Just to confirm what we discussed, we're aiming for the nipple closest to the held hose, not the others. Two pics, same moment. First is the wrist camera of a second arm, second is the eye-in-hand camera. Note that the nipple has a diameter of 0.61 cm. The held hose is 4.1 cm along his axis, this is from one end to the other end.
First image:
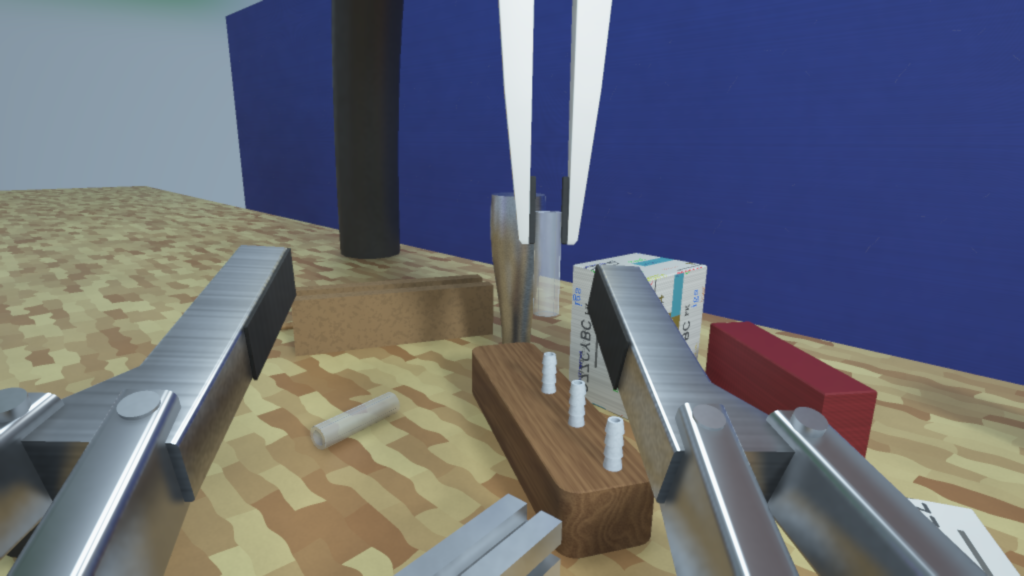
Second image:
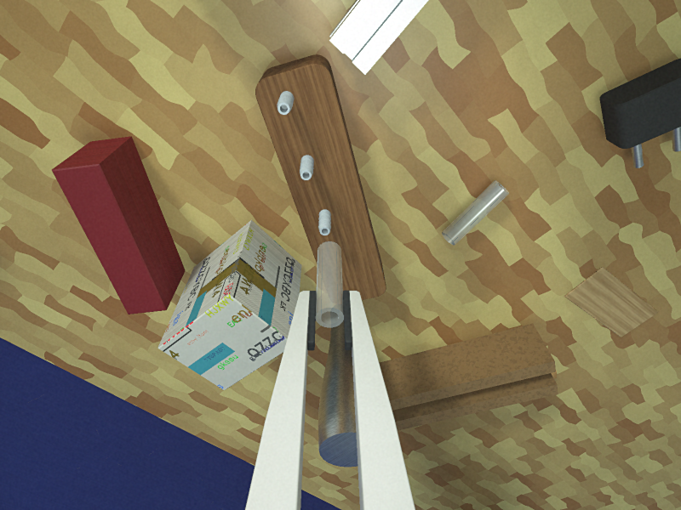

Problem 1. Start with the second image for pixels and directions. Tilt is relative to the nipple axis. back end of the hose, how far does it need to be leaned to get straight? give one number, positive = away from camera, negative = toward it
-3°

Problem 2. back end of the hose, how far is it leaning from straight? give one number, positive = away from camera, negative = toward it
+3°

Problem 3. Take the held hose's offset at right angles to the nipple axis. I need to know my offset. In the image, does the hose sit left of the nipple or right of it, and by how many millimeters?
Right of it, 2.2 mm

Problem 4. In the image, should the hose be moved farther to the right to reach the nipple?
No

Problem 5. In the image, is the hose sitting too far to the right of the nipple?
Yes
